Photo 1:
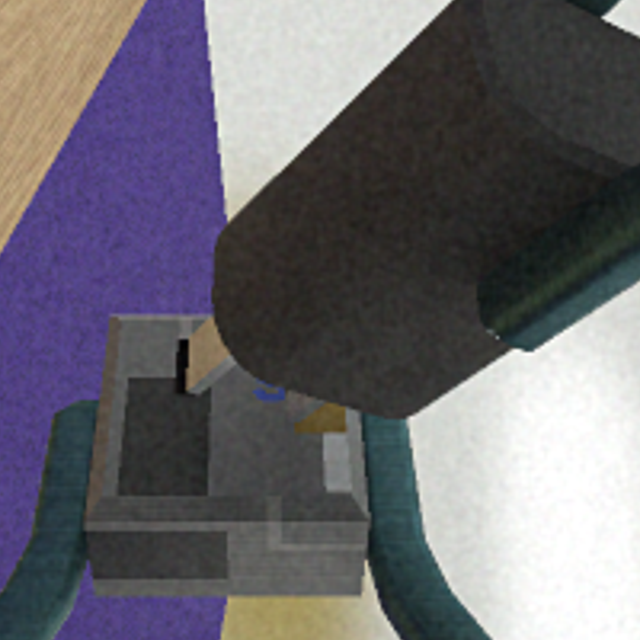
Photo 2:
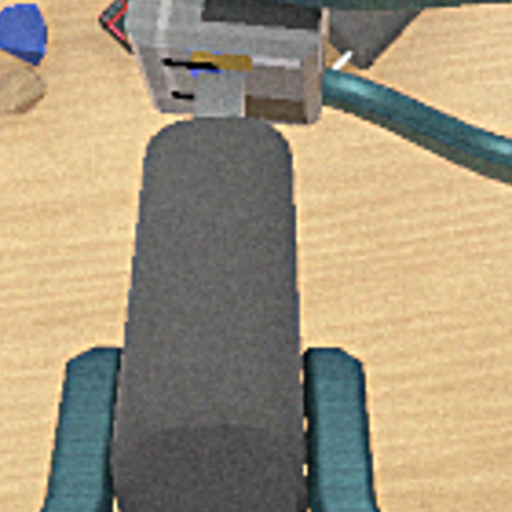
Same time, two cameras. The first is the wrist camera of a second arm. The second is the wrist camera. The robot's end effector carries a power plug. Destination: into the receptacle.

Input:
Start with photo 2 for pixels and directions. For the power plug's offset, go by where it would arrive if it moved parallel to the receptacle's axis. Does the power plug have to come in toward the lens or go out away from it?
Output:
out

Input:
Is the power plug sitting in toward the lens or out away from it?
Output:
in

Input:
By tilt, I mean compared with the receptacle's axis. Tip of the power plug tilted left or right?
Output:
Left

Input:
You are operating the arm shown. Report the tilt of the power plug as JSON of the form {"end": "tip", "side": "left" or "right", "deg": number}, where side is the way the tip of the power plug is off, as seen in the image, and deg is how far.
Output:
{"end": "tip", "side": "left", "deg": 4}

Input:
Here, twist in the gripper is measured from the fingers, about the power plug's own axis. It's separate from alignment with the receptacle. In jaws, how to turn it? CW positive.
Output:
+4°

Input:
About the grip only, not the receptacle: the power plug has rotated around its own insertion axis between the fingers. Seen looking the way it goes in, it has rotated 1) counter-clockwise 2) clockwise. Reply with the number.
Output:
1

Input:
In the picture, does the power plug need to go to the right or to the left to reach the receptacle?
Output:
It needs to go to the left.

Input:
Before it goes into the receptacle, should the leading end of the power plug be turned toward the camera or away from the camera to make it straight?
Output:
toward

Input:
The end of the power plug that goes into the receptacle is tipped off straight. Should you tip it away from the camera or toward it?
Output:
toward
